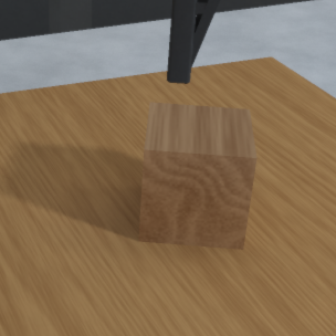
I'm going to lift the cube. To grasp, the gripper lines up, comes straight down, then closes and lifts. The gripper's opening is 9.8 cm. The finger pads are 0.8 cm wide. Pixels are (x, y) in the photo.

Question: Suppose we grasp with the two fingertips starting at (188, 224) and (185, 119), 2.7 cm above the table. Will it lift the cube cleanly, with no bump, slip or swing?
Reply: Yes
